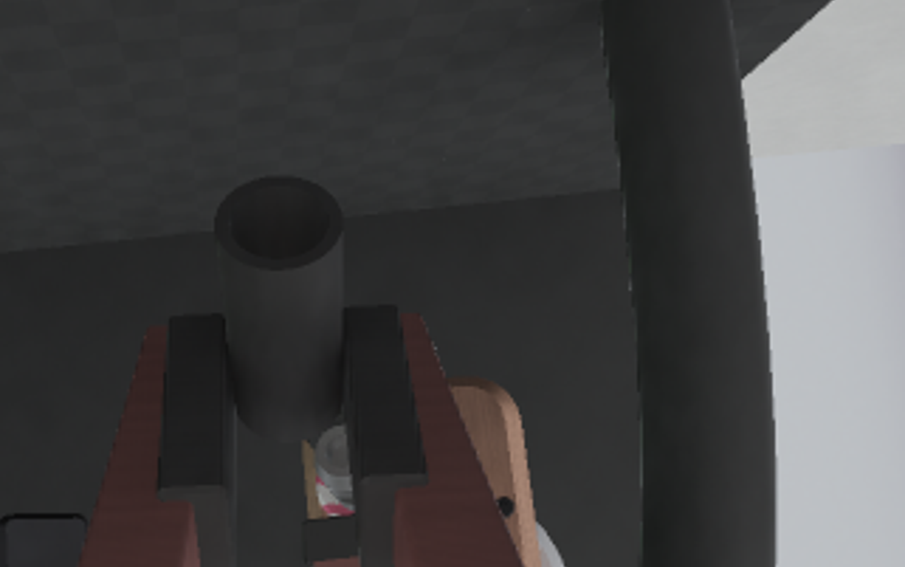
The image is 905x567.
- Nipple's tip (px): (342, 451)
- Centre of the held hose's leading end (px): (288, 399)
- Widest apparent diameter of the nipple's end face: 53 px
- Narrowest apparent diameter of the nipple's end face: 51 px
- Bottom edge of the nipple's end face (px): (342, 477)
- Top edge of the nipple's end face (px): (342, 425)
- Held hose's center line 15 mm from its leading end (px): (283, 314)
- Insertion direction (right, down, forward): [0.15, 0.27, 0.95]
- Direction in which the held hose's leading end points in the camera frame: [-0.01, 0.57, 0.82]
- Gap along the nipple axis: 25 mm
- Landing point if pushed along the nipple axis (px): (326, 453)
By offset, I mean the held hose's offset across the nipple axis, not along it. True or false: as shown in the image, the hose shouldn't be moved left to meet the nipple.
True
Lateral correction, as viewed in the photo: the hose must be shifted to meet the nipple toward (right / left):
Right
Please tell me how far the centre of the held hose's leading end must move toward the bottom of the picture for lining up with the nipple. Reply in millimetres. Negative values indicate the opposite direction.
0
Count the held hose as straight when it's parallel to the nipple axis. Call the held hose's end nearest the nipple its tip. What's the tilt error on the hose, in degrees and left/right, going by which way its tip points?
9° left
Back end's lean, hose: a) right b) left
a
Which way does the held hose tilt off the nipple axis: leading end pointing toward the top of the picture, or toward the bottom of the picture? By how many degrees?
19° down
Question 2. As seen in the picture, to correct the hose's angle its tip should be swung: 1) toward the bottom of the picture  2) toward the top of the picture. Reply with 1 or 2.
2
